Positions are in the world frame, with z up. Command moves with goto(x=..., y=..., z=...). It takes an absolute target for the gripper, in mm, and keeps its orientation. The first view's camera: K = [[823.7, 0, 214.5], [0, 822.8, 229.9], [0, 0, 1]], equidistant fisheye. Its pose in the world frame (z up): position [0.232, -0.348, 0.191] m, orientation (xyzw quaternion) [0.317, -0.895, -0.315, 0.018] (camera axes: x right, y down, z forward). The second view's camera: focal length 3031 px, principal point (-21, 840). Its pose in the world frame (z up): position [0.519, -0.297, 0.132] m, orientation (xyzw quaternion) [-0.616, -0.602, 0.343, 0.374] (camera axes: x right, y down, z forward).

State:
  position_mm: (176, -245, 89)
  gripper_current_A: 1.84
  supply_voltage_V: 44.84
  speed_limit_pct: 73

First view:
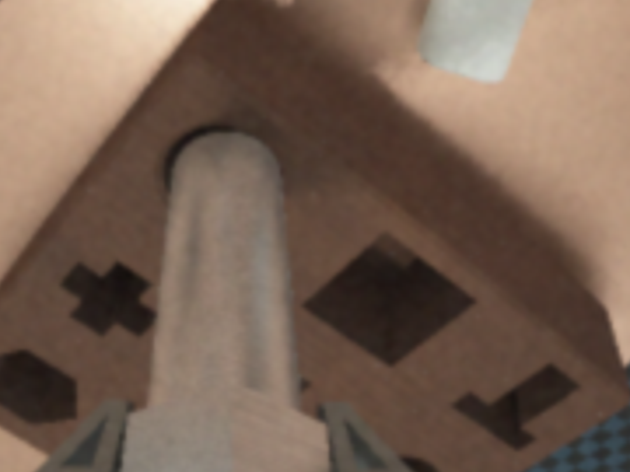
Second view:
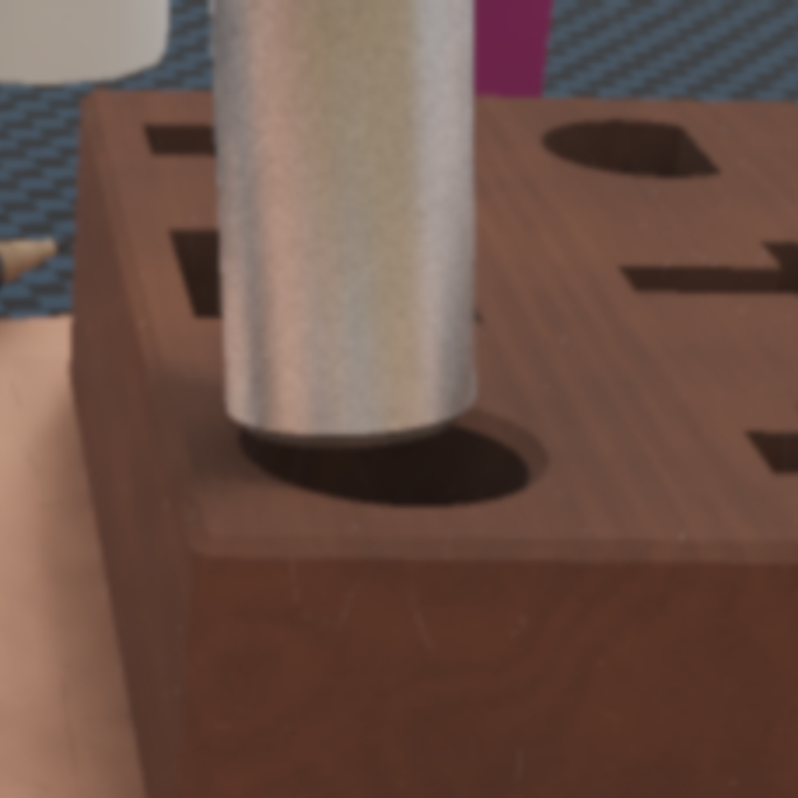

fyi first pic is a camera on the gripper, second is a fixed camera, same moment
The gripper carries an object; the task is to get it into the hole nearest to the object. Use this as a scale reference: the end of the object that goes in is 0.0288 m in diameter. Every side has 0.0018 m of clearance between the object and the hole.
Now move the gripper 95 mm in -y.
goto(x=176, y=-340, z=89)
